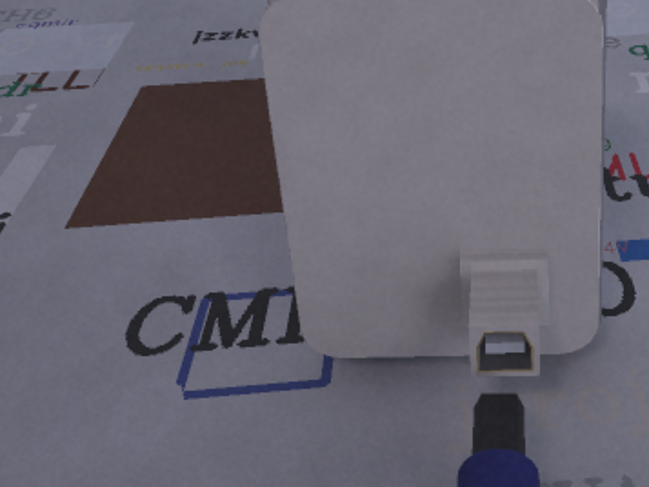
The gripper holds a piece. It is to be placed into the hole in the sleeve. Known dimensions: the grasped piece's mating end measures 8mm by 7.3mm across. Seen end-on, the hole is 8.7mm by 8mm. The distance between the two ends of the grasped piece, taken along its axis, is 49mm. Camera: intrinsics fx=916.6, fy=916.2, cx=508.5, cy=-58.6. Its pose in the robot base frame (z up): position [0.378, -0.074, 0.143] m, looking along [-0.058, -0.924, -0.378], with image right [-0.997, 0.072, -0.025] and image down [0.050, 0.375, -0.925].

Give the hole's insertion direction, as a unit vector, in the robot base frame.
[-0.07, -1.00, 0.00]
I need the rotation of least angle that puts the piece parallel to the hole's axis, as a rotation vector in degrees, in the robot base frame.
[0, 0, 0]
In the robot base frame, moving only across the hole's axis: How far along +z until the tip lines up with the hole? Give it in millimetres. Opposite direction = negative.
+4.9
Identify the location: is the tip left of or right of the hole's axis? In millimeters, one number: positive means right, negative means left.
-0.8
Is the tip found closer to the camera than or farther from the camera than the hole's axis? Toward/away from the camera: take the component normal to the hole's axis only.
farther
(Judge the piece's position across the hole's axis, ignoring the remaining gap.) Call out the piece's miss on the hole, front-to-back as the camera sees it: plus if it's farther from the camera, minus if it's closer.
+4.9 mm
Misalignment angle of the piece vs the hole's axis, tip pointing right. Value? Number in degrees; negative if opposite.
0
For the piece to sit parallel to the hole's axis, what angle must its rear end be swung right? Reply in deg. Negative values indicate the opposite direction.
0
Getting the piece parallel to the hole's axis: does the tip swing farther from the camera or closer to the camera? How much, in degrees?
0°
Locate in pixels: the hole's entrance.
(504, 351)
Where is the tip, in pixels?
(499, 409)
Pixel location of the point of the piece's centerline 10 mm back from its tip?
(498, 466)
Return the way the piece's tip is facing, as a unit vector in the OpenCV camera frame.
[0.00, -0.37, 0.93]
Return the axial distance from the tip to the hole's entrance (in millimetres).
6.9 mm
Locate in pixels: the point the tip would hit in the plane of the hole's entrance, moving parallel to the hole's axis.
(499, 374)
